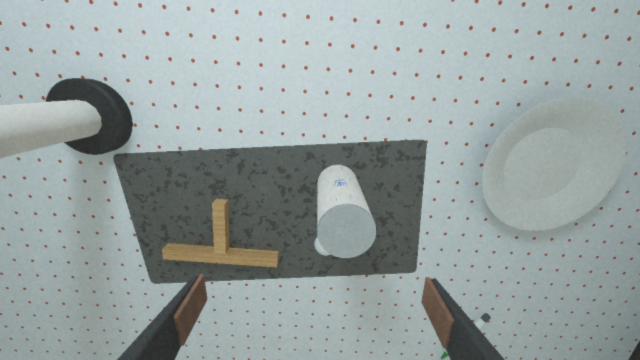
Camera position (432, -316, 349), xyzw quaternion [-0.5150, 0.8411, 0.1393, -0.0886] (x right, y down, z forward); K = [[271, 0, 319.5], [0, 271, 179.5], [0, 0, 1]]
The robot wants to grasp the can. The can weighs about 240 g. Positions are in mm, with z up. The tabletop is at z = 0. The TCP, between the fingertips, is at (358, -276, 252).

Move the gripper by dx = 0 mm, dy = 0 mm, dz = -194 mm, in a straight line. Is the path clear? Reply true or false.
true
